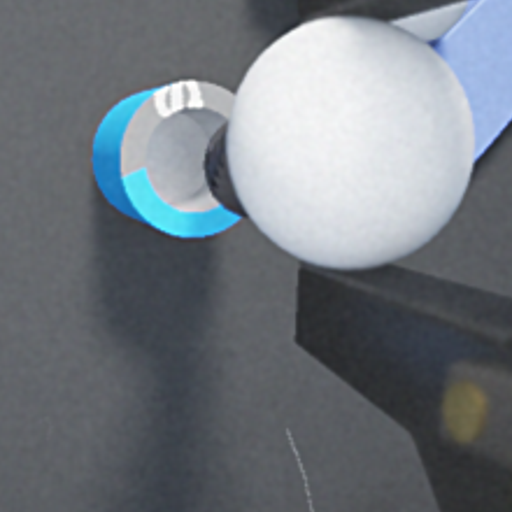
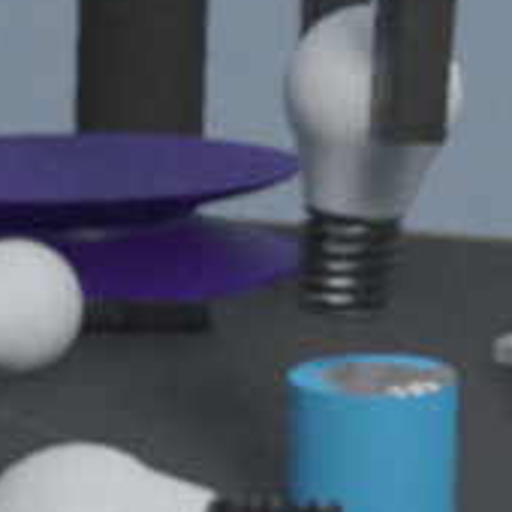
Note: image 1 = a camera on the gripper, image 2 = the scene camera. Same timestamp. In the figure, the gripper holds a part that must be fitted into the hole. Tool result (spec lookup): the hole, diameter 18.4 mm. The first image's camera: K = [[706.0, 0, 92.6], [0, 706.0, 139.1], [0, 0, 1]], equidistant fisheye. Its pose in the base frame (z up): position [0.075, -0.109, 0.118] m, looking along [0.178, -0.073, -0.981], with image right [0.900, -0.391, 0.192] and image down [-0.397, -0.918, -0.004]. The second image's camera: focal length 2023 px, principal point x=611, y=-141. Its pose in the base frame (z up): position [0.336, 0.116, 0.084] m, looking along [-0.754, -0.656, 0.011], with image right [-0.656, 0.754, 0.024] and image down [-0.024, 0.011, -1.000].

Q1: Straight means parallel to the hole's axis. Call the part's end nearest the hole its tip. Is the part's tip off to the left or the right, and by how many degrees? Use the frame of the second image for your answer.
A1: The left, 7°
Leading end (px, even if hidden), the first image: x=252, y=166
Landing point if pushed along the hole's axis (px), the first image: x=225, y=164
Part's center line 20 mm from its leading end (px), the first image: x=300, y=155
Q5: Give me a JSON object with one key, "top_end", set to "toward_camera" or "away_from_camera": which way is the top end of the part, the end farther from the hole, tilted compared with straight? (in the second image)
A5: {"top_end": "toward_camera"}
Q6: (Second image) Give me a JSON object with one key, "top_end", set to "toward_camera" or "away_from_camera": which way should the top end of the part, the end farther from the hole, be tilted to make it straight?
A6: {"top_end": "away_from_camera"}
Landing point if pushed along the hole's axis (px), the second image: x=339, y=376
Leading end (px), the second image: x=340, y=305
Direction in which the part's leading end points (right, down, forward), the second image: [-0.15, 0.99, 0.05]
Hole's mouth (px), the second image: x=373, y=375
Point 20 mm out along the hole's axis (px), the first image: x=241, y=162
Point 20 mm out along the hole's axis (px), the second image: x=376, y=252
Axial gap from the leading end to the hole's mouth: 11.5 mm
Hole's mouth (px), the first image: x=196, y=159
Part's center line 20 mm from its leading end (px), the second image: x=358, y=185
